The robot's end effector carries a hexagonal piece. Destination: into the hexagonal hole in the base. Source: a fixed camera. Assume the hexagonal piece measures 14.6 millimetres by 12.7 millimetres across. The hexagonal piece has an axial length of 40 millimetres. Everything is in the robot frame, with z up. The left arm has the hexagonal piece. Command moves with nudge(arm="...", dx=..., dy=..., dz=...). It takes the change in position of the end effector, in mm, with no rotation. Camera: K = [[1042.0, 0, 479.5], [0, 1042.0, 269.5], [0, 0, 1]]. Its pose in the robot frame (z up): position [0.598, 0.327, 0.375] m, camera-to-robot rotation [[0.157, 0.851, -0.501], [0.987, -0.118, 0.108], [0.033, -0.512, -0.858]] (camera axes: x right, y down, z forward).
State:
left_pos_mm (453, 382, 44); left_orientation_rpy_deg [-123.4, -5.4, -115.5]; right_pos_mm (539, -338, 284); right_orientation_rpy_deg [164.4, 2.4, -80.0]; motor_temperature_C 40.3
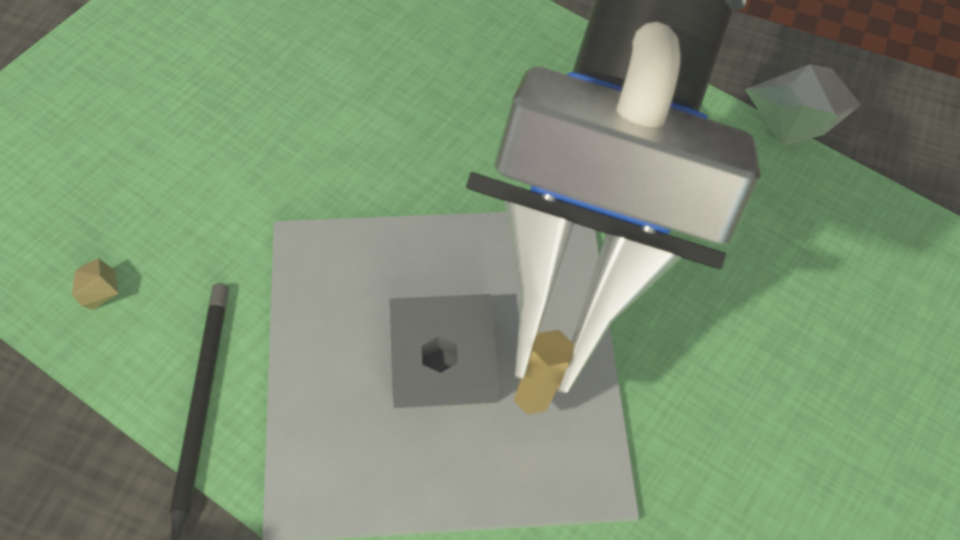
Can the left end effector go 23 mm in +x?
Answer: nudge(arm="left", dx=23, dy=0, dz=0)
